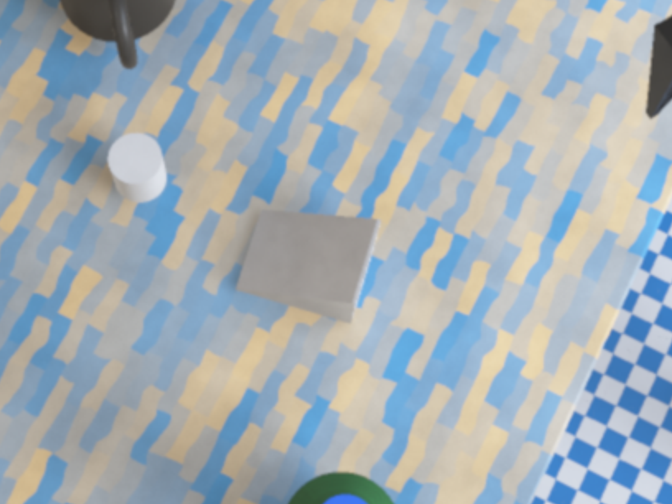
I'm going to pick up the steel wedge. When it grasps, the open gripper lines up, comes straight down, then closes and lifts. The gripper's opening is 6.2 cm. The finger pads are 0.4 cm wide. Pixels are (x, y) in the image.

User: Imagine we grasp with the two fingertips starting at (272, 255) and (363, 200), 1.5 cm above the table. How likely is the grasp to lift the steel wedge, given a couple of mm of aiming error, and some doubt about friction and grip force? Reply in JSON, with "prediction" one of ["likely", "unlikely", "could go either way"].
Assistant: {"prediction": "unlikely"}
